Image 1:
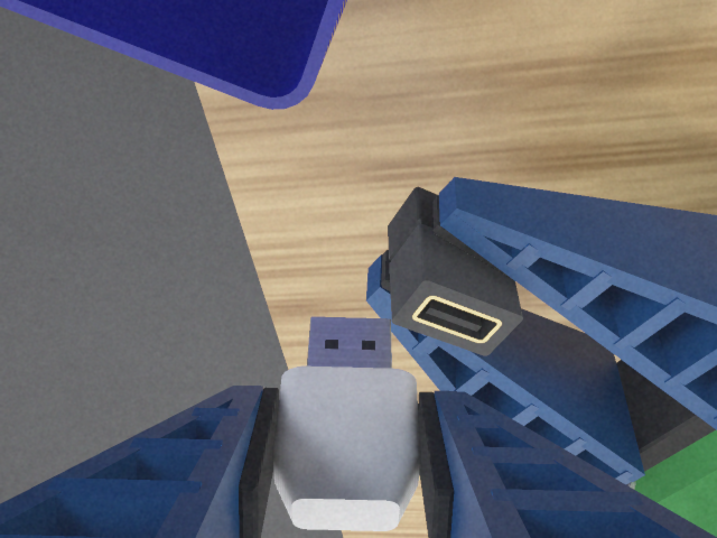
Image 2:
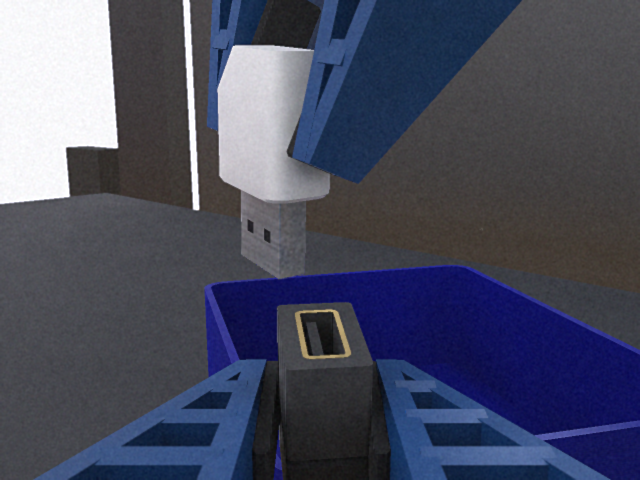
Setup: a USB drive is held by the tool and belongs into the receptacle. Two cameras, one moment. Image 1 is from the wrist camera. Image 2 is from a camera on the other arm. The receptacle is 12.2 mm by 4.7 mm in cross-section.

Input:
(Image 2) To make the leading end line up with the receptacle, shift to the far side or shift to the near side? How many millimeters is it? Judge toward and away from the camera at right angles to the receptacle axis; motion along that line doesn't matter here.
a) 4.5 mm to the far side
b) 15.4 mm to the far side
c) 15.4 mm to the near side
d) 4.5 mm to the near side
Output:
c
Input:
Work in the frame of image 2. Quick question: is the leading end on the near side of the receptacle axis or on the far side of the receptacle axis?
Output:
far side
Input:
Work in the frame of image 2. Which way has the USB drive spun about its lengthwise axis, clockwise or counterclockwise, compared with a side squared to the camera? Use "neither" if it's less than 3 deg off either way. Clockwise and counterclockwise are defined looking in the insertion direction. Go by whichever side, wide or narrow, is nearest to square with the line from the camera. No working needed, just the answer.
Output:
counterclockwise
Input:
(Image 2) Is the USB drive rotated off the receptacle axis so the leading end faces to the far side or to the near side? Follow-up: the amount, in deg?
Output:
2 deg to the near side
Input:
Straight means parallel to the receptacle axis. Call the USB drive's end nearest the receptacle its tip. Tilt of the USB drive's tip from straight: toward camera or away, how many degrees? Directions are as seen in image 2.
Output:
Toward, 2°
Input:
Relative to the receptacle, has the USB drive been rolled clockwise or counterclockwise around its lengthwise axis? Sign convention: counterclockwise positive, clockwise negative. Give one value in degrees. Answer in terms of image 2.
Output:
26
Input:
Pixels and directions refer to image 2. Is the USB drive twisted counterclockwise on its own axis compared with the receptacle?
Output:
yes
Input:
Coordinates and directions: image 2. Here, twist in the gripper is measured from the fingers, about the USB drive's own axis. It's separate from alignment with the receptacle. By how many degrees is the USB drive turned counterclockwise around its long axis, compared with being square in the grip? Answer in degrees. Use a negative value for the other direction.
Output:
0
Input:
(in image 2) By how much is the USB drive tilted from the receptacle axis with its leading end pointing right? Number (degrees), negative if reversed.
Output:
-1
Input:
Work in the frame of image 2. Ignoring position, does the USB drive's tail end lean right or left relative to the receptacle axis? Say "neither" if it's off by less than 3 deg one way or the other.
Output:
neither
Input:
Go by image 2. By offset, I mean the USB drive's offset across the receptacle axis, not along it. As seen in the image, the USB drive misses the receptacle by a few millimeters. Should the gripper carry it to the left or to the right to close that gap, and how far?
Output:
To the right, 6.8 mm
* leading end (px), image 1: (350, 326)
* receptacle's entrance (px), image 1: (457, 320)
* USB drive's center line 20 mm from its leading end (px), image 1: (347, 436)
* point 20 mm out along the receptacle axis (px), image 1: (470, 426)
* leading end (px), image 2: (272, 264)
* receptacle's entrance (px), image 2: (321, 332)
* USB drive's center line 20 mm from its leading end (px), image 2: (272, 132)
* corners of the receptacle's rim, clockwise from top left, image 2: (299, 313), (333, 311), (346, 354), (308, 356)
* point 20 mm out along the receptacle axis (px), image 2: (322, 186)
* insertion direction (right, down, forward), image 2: [-0.01, 0.94, 0.34]
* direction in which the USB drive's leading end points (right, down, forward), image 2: [-0.02, 0.95, 0.31]
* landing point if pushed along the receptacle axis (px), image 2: (272, 286)
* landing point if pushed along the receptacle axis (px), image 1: (350, 310)
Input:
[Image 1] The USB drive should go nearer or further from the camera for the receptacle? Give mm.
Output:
Further, 3.7 mm.
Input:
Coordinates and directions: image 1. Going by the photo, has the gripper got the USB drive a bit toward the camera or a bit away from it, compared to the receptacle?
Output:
A bit toward the camera, 3.7 mm.
